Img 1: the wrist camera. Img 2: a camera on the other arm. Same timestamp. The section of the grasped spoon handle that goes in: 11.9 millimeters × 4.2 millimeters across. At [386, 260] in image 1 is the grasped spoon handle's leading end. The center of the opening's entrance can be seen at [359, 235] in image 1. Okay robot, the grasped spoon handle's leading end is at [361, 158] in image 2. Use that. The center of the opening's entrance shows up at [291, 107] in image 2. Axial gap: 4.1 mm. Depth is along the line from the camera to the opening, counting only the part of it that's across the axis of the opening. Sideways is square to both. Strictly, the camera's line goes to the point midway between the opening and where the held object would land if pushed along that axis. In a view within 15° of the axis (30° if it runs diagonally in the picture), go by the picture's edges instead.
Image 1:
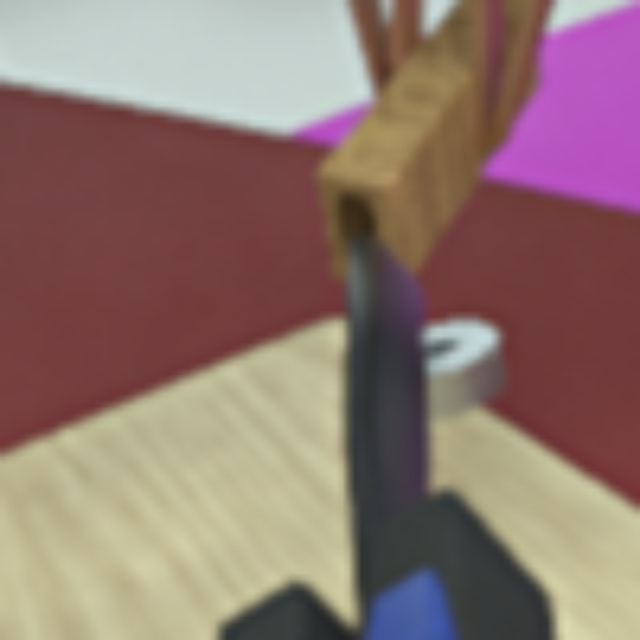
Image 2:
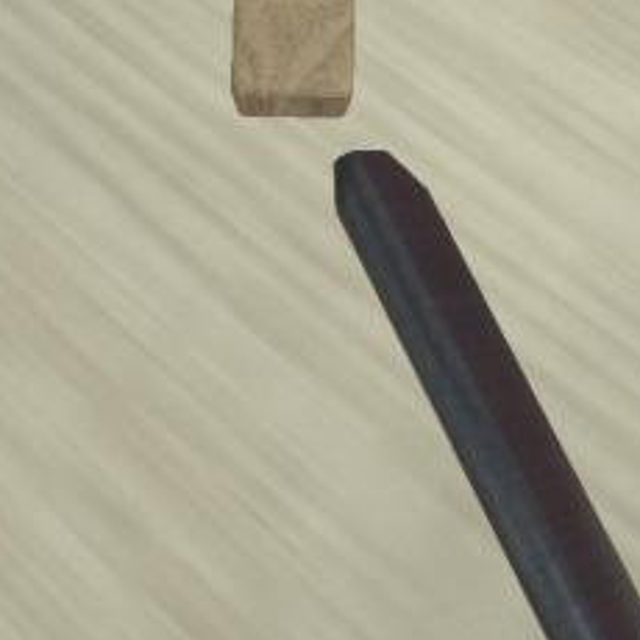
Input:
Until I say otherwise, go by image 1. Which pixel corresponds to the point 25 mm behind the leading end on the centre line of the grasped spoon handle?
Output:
[387, 365]
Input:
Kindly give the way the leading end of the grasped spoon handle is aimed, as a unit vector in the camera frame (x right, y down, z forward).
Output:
[0.00, -0.55, 0.84]
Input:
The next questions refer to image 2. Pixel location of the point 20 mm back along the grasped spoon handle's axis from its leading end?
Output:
[474, 380]
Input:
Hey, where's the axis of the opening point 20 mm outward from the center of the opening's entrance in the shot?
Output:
[286, 353]
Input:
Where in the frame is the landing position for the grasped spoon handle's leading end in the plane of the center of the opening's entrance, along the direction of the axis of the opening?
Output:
[362, 108]
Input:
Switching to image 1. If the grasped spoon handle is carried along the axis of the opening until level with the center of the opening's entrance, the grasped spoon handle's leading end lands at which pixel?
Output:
[401, 239]
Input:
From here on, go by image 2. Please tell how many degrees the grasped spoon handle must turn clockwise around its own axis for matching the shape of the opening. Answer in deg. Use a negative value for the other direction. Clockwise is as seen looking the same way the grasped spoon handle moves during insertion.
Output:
+33.6
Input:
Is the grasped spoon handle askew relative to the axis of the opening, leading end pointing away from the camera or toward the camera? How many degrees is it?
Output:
Away, 13.9°
